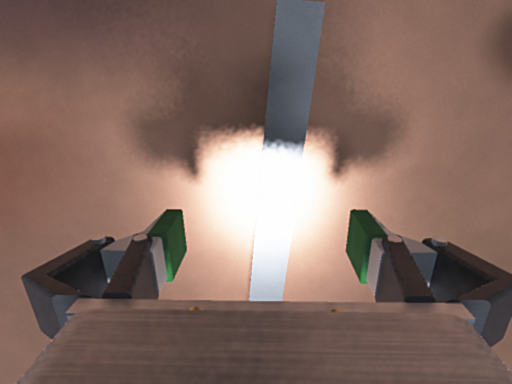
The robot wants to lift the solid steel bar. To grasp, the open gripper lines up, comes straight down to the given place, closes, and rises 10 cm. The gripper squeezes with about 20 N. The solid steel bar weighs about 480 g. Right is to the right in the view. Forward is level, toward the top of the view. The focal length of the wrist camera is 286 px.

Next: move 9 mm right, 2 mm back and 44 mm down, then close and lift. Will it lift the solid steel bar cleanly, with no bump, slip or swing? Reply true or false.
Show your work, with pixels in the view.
Open fingertips: [218, 199] and [342, 199]
Their height above the table: 7 mm
Way in: clear.
The fingers overlap it by 6 mm from their tips.
Width at the pads: 23 mm
Once gripped, the pads press on it about 5° from head-on.
Weight: about 480 g
Center of mass: [276, 199], 1 mm horizontally from the middle of where it's gripped
The pads can hold that.
Answer: true

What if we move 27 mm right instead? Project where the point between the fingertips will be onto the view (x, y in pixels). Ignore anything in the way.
[325, 231]

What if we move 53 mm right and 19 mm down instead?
[369, 214]

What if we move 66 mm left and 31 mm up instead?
[85, 269]

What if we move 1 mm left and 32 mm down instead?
[264, 203]

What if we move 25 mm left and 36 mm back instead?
[214, 293]

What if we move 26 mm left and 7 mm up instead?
[207, 237]

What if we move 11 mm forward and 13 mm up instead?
[265, 222]
